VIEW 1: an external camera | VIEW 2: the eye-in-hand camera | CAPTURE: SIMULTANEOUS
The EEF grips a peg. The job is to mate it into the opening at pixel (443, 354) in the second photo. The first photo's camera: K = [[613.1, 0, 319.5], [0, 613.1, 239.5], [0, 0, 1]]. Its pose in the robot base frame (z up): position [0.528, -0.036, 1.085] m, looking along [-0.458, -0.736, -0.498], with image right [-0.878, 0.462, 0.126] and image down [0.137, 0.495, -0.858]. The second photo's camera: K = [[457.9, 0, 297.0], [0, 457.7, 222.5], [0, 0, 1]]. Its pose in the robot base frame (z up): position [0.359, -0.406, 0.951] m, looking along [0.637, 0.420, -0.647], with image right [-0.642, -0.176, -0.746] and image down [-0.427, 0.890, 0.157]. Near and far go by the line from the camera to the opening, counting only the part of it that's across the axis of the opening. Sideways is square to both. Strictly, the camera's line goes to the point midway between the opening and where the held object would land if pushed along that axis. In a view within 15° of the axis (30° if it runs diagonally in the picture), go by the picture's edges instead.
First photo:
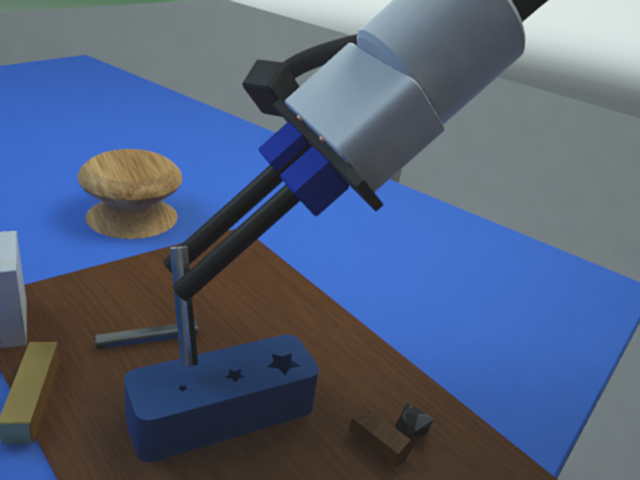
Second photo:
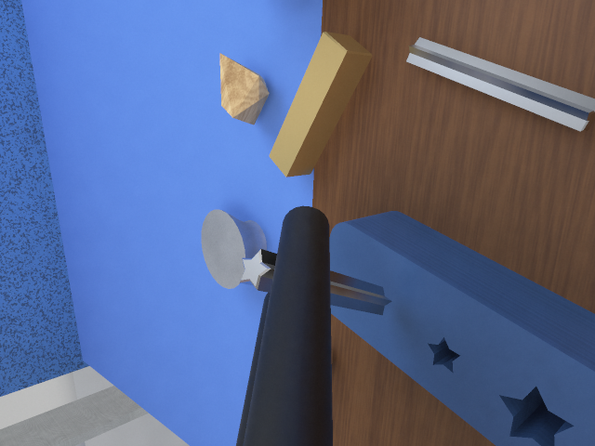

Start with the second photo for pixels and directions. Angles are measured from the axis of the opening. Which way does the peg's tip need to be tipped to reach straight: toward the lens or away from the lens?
Toward the lens, by 23°.

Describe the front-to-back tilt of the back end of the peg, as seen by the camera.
Leaning toward the camera

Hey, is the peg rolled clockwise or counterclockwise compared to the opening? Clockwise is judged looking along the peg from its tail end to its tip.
clockwise

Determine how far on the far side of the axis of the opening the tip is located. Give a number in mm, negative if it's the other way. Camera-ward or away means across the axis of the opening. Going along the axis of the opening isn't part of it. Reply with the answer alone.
7

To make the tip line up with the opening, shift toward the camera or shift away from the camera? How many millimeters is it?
toward, 7 mm

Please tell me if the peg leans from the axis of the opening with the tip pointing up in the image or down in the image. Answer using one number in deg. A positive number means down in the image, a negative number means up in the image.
13

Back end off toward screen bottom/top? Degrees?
Toward screen top, 13°

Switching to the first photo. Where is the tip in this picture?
(189, 365)

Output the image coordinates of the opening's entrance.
(235, 375)

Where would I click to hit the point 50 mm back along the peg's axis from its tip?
(182, 285)

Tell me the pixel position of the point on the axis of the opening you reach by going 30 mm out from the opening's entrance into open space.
(237, 338)

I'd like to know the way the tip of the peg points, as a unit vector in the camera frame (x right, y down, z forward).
[0.07, 0.99, 0.11]

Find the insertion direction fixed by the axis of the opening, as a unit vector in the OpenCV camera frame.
[-0.13, 0.86, 0.50]

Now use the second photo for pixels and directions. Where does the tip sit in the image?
(379, 301)

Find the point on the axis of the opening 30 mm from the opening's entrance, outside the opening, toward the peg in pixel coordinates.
(392, 387)

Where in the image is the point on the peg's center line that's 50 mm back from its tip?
(305, 282)

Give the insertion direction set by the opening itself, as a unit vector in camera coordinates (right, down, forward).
[0.75, -0.16, 0.65]

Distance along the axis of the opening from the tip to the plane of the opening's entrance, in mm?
9 mm

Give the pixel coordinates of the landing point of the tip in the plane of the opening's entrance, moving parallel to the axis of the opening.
(393, 295)

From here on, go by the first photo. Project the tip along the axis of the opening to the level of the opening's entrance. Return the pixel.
(189, 375)

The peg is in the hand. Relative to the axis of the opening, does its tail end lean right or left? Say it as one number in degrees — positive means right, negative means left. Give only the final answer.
-8

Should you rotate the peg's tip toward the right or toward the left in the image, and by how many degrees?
Toward the left, 8°
